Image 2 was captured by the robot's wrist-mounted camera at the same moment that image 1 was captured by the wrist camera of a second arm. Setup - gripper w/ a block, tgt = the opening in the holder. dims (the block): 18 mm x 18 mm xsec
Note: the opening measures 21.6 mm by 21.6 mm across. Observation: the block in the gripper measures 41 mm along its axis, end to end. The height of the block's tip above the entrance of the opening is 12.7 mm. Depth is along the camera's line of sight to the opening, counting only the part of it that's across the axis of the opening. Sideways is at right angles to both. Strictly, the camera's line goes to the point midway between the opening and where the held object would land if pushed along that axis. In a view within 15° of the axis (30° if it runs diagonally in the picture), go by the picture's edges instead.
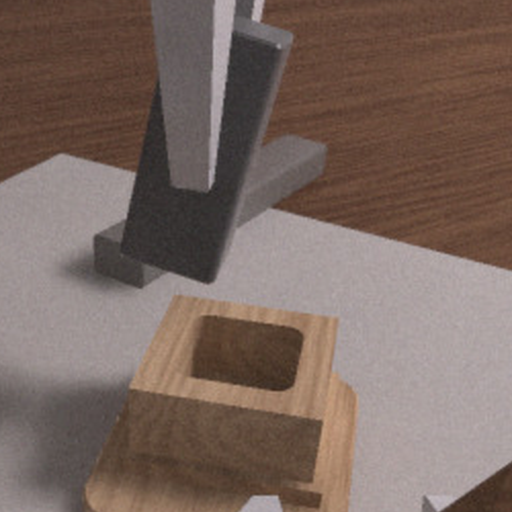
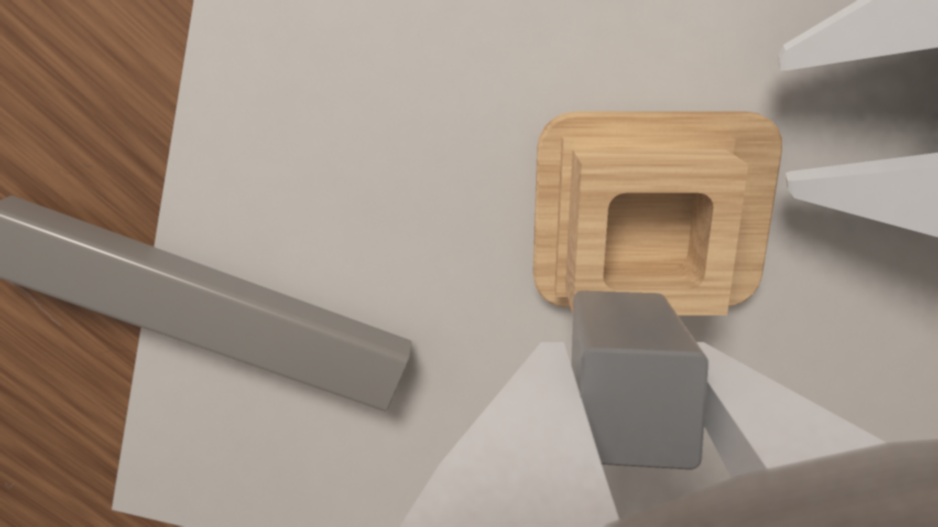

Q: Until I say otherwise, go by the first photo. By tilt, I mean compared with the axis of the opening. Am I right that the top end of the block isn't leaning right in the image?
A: No

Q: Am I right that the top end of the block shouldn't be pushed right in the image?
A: Yes

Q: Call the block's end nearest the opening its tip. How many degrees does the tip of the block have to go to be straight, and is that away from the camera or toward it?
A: 4°, away from the camera

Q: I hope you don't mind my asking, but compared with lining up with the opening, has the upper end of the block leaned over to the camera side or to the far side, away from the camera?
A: Far side

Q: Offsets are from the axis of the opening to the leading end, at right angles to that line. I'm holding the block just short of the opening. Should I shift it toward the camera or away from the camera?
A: I should shift it toward the camera.

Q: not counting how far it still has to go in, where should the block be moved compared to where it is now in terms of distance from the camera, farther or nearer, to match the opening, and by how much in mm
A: nearer, 12 mm
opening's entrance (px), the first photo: [241, 350]
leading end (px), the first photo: [175, 254]
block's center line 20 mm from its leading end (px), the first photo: [203, 149]
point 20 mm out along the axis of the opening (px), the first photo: [250, 251]
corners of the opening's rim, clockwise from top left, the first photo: [196, 312], [306, 329], [292, 394], [170, 374]
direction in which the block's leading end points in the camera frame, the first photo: [-0.24, 0.80, 0.54]
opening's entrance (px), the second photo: [657, 242]
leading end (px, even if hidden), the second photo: [617, 335]
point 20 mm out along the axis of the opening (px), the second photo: [683, 279]
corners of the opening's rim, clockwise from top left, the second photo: [609, 192], [715, 192], [703, 290], [602, 290]
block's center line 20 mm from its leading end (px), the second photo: [627, 366]
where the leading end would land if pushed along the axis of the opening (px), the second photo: [606, 308]
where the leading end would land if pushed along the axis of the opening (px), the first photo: [173, 312]
